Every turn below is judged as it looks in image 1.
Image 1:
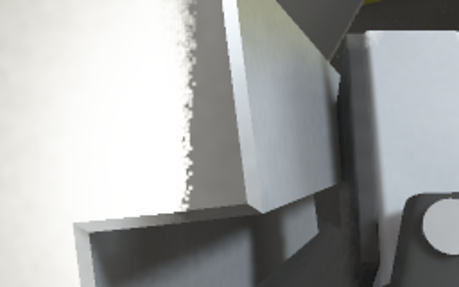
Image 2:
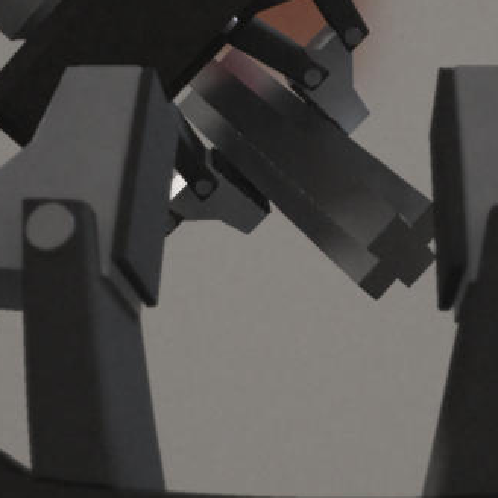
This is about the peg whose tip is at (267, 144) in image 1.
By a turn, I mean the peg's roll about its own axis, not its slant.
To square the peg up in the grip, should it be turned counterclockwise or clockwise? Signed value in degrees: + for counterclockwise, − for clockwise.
-7

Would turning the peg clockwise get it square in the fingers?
yes
